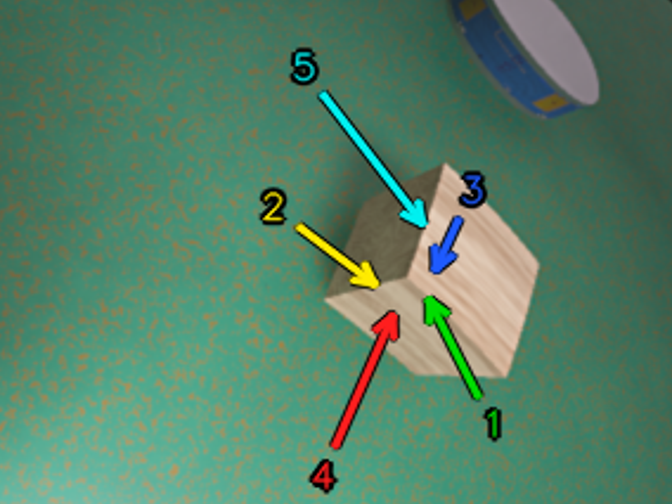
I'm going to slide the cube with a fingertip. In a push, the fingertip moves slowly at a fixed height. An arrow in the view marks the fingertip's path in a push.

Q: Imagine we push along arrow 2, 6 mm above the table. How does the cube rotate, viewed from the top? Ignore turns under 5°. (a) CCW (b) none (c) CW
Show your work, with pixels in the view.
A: The push goes from (299, 227) to (374, 283).
In the view, it goes mostly right.
The center of mass is at (433, 278). Projected to the push's height, it's at (402, 285).
The push's line passes below the center of mass.
Pushing right, below the center of mass, turns it counterclockwise.
Answer: a
